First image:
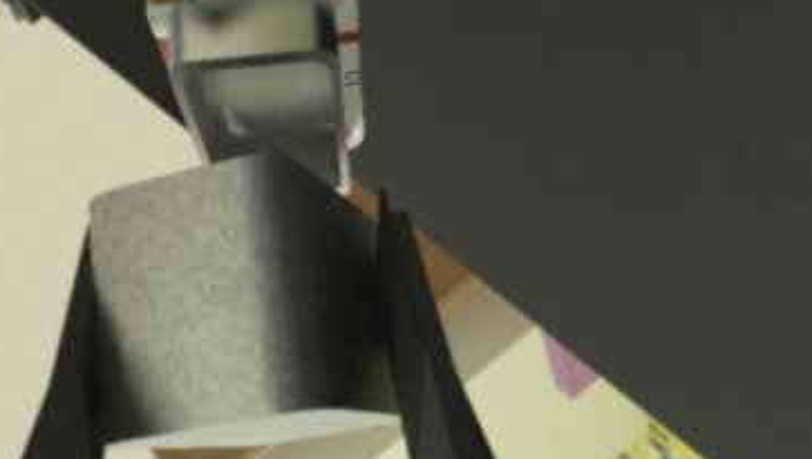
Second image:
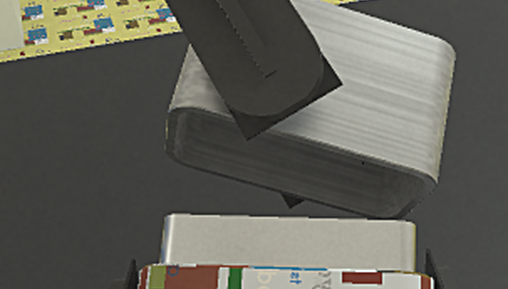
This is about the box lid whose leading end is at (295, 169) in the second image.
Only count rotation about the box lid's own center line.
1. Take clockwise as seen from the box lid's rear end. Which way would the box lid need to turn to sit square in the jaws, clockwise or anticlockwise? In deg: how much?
22° clockwise
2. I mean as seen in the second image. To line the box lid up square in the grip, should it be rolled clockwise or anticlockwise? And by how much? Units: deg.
22° anticlockwise
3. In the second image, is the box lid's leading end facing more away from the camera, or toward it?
Toward
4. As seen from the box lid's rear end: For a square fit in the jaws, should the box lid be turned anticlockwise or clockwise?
Clockwise
